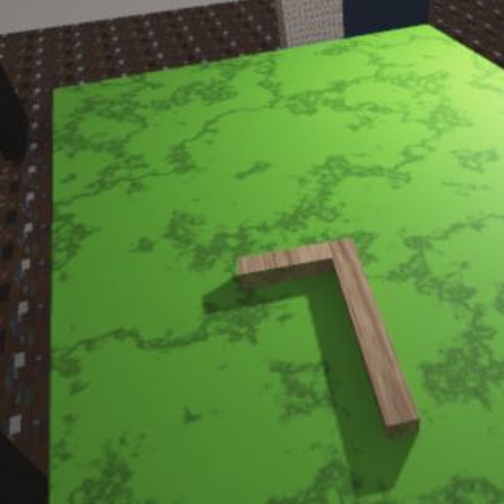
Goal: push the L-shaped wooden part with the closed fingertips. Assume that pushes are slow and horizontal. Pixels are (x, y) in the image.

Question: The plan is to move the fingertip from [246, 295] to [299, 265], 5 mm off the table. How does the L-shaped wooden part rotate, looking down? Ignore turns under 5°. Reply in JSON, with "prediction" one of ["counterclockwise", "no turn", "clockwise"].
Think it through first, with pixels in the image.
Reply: In the image, it goes mostly right.
The center of mass is at [340, 304].
The push's line passes above the center of mass.
Pushing right, above the center of mass, turns it clockwise.
Answer: {"prediction": "clockwise"}
